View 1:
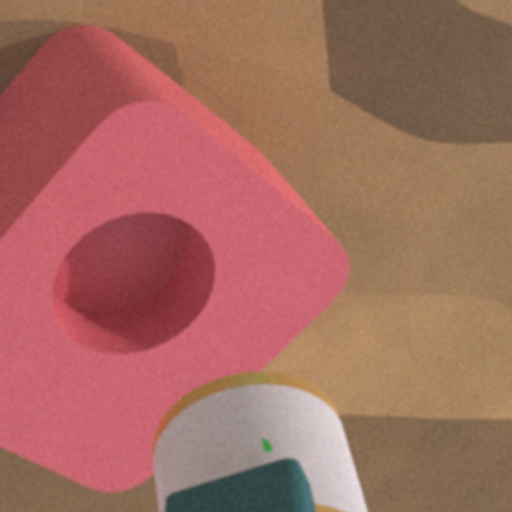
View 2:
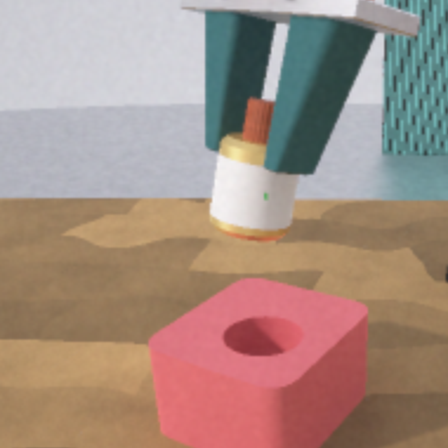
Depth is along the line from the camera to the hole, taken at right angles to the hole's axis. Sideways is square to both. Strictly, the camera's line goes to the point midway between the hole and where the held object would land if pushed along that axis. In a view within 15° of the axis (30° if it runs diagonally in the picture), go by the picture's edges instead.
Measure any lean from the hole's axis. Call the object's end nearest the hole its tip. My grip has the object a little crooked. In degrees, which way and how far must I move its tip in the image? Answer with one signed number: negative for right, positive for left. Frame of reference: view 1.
11.8°
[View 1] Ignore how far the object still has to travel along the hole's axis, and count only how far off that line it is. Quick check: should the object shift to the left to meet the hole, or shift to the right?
It should shift to the left.
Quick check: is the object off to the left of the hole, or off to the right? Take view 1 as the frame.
It's off to the right.
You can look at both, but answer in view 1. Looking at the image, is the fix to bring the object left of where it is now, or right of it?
The fix is to bring it left.
